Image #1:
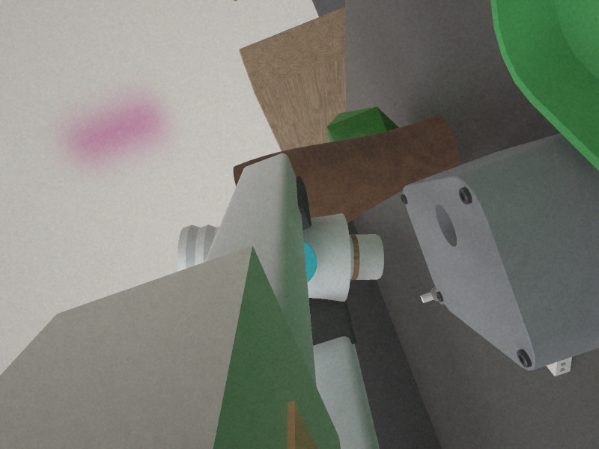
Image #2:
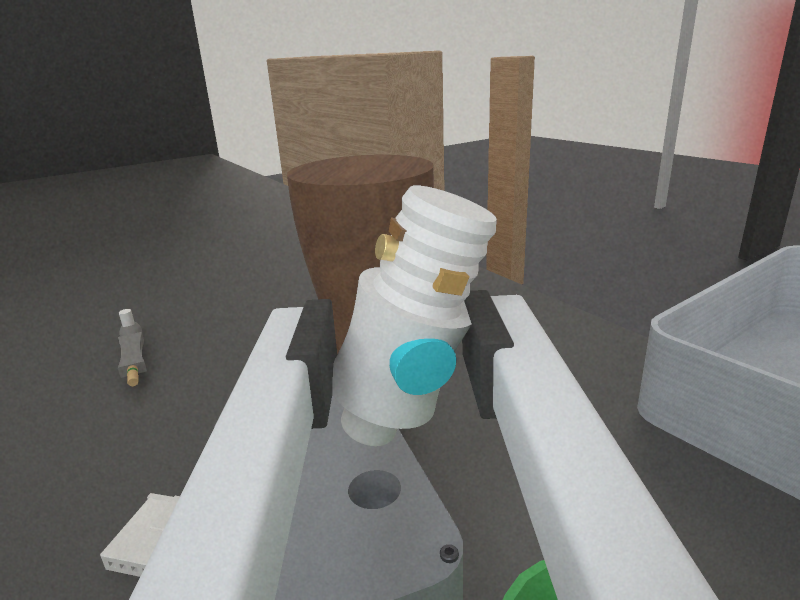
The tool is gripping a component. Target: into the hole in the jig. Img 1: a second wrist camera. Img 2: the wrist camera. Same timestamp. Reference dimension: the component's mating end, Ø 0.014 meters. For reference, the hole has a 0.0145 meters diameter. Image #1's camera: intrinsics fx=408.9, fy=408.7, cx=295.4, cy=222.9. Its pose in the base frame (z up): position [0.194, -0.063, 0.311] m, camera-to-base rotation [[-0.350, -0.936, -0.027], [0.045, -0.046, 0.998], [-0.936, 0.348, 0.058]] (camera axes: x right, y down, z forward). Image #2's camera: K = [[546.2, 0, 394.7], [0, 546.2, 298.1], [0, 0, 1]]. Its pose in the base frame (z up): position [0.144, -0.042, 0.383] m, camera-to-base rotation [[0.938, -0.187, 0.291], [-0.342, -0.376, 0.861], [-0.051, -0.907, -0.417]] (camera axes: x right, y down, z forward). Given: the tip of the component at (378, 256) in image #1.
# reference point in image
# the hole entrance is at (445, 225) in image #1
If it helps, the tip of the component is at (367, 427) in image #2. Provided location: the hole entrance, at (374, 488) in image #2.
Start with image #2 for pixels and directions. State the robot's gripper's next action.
Tilt the component's back end 21 deg left, pivoting on its tip. Move the component 4.0 mm away from the camera. Then slide it straight in.
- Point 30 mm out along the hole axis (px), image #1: (356, 257)
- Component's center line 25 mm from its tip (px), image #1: (298, 257)
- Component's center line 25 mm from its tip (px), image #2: (399, 343)
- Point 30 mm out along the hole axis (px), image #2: (366, 397)
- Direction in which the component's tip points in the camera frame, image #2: [-0.32, 0.87, 0.39]
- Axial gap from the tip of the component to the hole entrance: 23.8 mm
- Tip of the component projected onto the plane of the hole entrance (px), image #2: (373, 499)
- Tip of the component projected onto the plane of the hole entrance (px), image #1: (451, 230)
